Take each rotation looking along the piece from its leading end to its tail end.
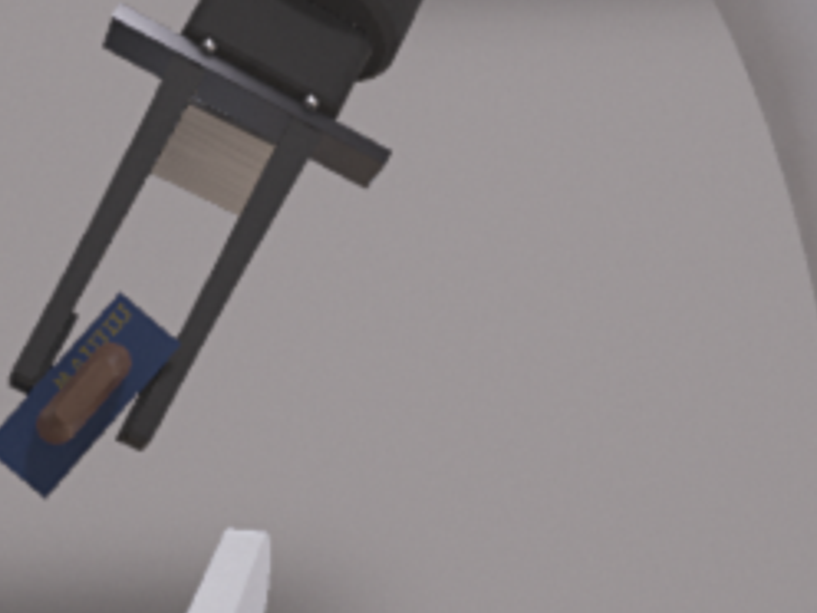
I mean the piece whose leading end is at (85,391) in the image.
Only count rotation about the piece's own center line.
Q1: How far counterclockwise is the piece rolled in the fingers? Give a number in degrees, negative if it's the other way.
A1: -13
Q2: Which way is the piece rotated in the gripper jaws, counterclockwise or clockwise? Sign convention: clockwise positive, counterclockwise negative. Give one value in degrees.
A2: 13
